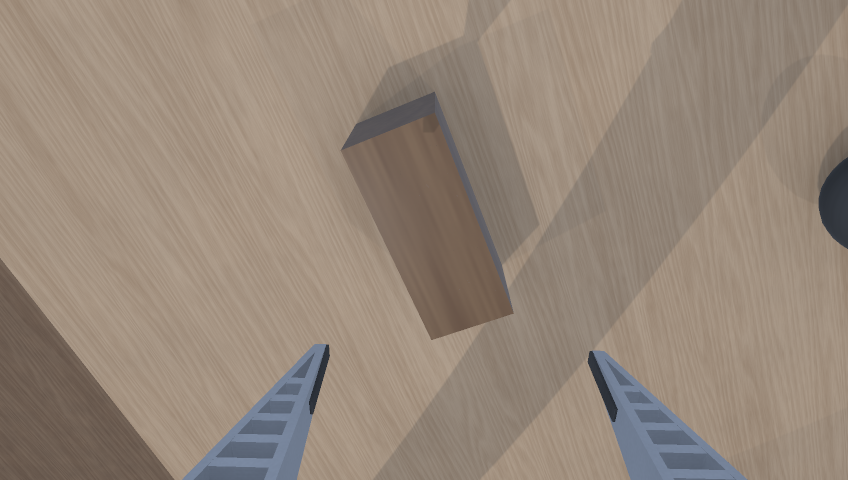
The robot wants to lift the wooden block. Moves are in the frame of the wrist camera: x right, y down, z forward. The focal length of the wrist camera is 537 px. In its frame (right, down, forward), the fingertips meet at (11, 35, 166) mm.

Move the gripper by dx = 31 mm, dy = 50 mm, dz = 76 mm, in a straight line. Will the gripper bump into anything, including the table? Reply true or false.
false
